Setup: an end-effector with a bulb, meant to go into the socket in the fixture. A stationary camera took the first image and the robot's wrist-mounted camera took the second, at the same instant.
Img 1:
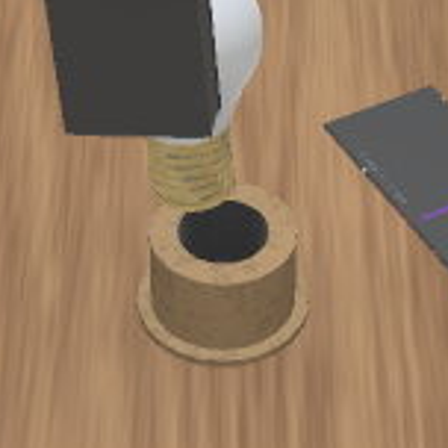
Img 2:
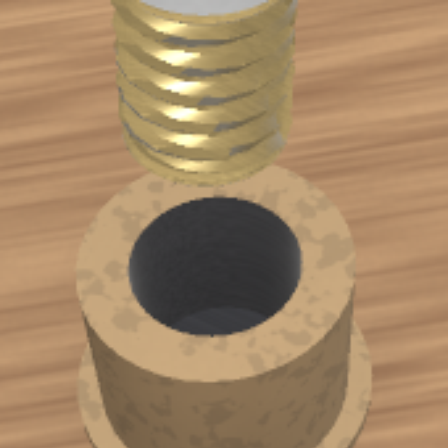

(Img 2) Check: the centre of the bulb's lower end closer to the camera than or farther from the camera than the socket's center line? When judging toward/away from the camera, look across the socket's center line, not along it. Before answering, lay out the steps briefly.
Img 2: lower end at x=205, y=131, socket at x=214, y=265
Img 1: lower end at x=193, y=186, socket at x=223, y=231
Let g be the gap along the axis, d the offset away from img 2's camera, and s the offset to the right in img 2
s ≈ 0.1 mm
In img 2 it looks 8.5 mm out along the axis: 0.68 g + 0.73 d = 8.5
In img 1 it looks -4.1 mm across the axis (right is positive): -1.0 d + 0.09 s = -4.1
Solving: g = 8.1 mm, d = 4.1 mm
Answer: farther

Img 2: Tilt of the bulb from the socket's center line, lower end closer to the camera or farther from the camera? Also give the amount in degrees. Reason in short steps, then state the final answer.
If it were straight, the bulb would be seen about 48° from end-on
It's seen about 53° from end-on
Its rear end leans 53 - 48 = 5° farther from the camera, so its lower end points closer to the camera
Answer: 5° closer
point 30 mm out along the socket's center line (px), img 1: x=223, y=67
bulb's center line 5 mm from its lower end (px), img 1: x=190, y=158
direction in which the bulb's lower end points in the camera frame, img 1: [0.08, 0.85, 0.53]
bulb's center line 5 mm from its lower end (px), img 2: x=204, y=62
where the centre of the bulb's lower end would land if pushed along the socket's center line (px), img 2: x=212, y=221
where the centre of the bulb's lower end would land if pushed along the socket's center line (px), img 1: x=194, y=229

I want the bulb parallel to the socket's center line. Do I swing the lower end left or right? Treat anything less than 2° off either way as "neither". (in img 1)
left

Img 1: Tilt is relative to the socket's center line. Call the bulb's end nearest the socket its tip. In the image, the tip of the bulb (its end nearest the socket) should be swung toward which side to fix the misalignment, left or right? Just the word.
left

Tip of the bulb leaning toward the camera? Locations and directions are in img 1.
Yes

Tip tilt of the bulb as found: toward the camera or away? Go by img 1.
As found, the tip is tilted 4° toward the camera.
